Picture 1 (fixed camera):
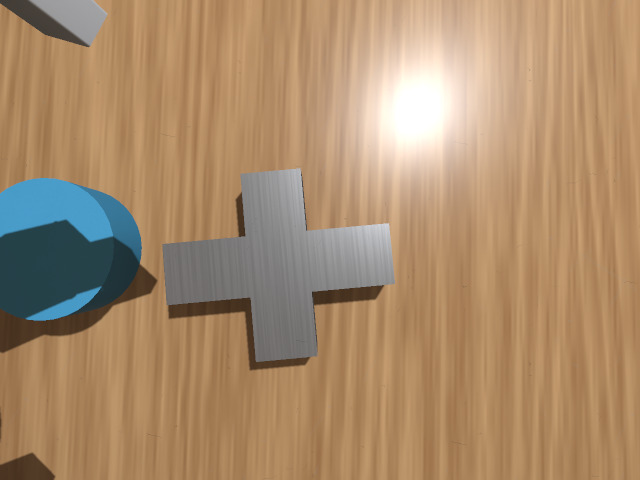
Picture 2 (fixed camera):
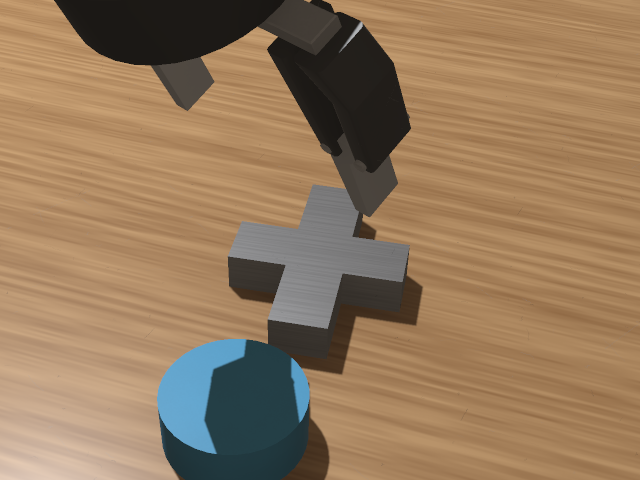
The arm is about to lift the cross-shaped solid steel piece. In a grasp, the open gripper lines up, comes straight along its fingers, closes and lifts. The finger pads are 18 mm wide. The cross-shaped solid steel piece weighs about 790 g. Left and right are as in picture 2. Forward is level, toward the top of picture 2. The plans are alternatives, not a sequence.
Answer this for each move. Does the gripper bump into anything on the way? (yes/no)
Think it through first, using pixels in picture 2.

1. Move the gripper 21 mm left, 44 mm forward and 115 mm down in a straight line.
Path of the gripper's tip: (280, 141) to (242, 275)
Height above the table: 123 mm to 8 mm
After 107 mm, a finger hits the cross-shaped solid steel piece at (314, 327).
Answer: yes

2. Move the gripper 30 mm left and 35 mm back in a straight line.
Path of the gripper's tip: (280, 141) to (198, 193)
Height above the table: 123 mm to 123 mm
Nothing is in the way.
Answer: no

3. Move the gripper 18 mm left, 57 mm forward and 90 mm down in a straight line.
Path of the gripper's tip: (280, 141) to (249, 223)
Height above the table: 123 mm to 33 mm
Nothing is in the way.
Answer: no

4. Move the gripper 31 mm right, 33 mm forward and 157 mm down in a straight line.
Path of the gripper's tip: (280, 141) to (342, 349)
Height above the table: 123 mm to -34 mm
After 103 mm, a finger hits the cross-shaped solid steel piece at (233, 247).
Answer: yes

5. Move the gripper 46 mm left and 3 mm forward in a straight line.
Path of the gripper's tip: (280, 141) to (169, 135)
Height above the table: 123 mm to 123 mm
Nothing is in the way.
Answer: no
